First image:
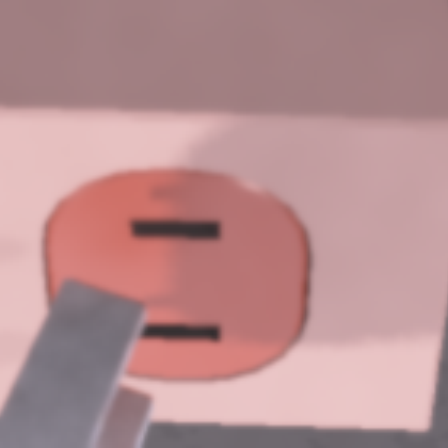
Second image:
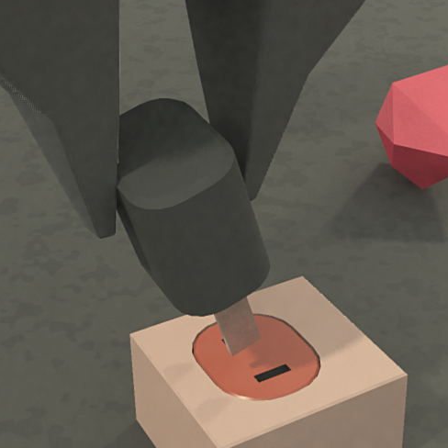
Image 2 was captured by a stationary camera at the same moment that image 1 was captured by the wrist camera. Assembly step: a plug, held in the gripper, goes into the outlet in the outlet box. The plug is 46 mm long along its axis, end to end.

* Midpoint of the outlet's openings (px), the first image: [176, 282]
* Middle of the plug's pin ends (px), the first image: [112, 340]
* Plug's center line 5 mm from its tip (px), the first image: [84, 407]
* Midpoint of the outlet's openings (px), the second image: [255, 354]
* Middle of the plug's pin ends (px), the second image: [228, 326]
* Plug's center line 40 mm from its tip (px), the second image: [168, 171]
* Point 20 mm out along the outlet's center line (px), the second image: [255, 267]
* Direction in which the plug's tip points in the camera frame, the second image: [0.18, 0.72, 0.67]
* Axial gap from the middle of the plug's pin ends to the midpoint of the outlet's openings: 6.8 mm
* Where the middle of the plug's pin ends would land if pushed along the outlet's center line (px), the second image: [229, 354]
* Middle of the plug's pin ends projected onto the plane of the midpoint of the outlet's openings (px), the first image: [122, 259]
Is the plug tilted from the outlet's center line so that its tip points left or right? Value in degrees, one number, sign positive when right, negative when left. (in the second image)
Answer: +13
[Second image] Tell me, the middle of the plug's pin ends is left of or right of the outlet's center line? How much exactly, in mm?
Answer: Left, 5.0 mm
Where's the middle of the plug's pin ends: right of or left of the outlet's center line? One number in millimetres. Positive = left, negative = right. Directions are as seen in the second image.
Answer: +5.0
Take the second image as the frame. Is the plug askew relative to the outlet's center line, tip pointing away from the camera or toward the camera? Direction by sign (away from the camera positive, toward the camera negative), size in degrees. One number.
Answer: +13
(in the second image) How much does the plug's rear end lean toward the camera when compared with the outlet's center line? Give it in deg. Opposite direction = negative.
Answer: +13
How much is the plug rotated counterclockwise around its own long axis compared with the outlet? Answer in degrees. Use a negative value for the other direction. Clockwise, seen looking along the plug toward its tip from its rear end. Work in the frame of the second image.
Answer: 0
